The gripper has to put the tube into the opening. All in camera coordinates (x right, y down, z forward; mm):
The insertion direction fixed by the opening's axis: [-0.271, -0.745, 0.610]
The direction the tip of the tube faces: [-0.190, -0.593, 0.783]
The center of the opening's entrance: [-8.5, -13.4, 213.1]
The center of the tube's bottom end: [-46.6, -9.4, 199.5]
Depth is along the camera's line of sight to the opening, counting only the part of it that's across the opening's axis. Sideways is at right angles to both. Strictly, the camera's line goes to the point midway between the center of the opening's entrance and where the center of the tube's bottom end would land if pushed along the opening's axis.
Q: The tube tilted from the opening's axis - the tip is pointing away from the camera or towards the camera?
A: Away
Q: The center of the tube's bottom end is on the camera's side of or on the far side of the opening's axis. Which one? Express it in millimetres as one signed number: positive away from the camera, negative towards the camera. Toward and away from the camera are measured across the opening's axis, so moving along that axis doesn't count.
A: -10.8
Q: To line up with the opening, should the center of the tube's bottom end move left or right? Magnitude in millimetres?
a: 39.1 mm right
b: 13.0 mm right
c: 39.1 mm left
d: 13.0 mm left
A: a
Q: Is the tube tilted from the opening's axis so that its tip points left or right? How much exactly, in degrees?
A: Right, 3 degrees
